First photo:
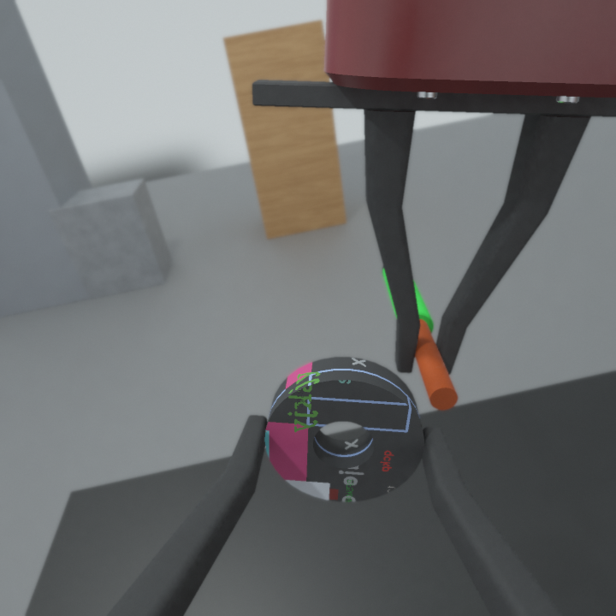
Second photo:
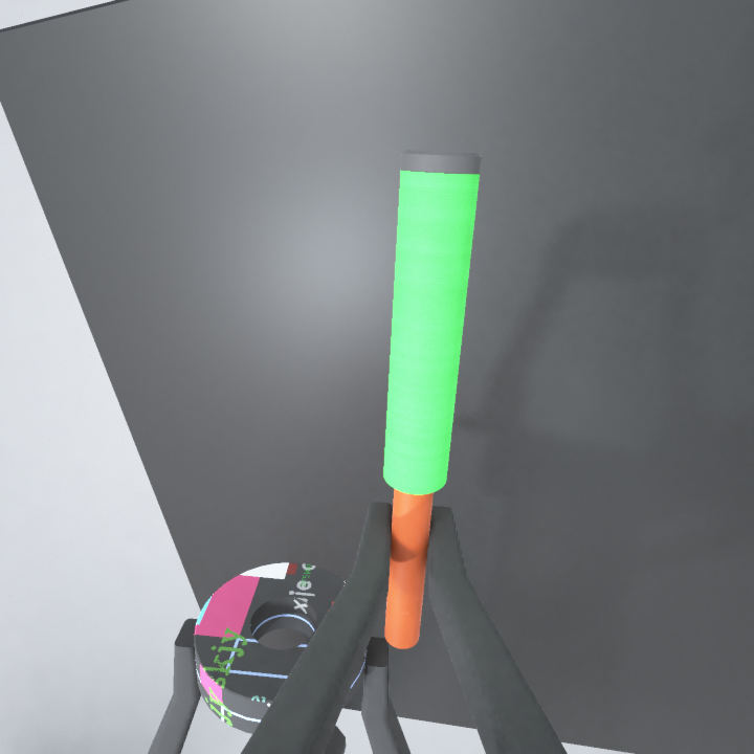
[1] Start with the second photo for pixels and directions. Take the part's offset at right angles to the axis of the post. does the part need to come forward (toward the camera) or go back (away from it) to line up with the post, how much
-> forward, 8.7 mm

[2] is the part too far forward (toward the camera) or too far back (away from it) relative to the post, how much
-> too far back, 8.7 mm

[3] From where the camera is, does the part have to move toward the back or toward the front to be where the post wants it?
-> front

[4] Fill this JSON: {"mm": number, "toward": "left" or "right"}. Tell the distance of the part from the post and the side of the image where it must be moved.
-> {"mm": 31.3, "toward": "right"}

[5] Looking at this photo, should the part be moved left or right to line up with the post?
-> It should be moved right.

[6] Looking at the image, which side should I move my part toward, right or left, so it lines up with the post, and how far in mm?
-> Right, 31.3 mm

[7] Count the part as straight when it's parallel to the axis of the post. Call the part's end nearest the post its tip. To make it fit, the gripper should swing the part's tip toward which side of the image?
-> Left

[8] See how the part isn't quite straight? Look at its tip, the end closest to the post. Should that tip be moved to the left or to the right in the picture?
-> Left
